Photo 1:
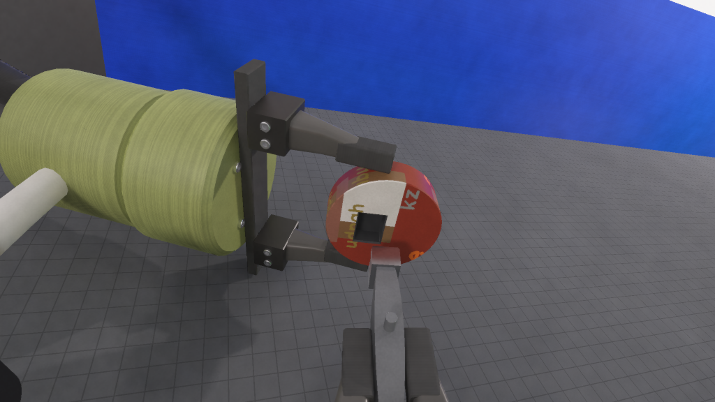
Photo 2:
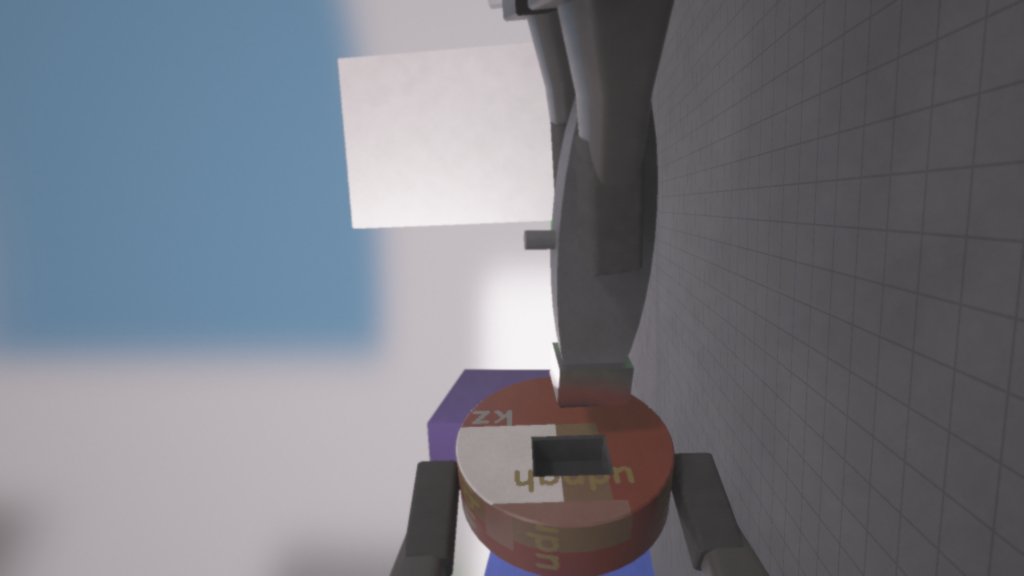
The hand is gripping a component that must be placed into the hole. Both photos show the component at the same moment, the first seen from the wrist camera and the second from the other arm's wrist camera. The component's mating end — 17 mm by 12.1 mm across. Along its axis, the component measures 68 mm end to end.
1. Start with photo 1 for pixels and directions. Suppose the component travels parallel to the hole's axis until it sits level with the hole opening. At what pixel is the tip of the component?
(382, 237)
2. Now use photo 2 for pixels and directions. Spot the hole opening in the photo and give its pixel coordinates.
(570, 454)
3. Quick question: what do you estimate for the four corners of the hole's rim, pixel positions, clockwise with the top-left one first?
(533, 438), (602, 436), (611, 472), (535, 474)
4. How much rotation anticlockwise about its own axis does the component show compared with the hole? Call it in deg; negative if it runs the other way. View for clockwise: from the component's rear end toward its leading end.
4
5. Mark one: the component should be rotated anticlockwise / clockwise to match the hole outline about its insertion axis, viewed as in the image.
clockwise
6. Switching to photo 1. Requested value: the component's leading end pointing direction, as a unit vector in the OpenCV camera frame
[0.03, -0.65, 0.76]
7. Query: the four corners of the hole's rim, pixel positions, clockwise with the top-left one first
(359, 213), (386, 216), (379, 243), (354, 240)
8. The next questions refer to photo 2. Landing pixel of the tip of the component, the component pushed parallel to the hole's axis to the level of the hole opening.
(586, 435)
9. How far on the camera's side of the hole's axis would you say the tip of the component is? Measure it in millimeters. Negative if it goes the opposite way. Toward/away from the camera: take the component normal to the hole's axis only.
-7.4
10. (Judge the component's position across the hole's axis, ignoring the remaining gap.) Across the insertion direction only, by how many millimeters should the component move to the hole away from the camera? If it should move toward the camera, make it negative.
-7.4 mm
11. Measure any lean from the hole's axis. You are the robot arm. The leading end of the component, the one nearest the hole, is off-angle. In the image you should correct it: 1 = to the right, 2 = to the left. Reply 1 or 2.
1
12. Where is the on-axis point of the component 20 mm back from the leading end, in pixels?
(593, 320)
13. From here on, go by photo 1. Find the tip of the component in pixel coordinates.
(383, 258)
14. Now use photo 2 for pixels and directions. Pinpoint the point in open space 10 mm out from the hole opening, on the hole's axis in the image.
(570, 421)
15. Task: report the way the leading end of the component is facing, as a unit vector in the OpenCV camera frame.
[0.00, 0.90, 0.43]
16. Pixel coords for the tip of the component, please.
(588, 392)
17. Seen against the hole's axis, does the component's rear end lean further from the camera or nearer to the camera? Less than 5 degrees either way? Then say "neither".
neither
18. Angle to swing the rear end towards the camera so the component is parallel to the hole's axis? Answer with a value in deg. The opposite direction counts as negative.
-1
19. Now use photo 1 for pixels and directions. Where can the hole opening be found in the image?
(369, 228)
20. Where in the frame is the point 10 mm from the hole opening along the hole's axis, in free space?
(370, 243)
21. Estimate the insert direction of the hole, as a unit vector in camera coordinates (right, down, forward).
[0.01, -0.62, 0.79]
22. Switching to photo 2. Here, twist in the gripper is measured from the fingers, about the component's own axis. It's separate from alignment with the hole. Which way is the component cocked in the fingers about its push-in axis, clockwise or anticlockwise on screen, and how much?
clockwise, 4°
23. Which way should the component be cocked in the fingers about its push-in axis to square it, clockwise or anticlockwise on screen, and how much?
anticlockwise, 4°
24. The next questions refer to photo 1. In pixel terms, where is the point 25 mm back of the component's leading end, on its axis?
(384, 306)
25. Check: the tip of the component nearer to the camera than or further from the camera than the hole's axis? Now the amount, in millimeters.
Further, 6.1 mm
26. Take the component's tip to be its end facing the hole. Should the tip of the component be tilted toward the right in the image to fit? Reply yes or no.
no
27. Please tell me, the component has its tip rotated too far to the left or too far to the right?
Too far to the right.
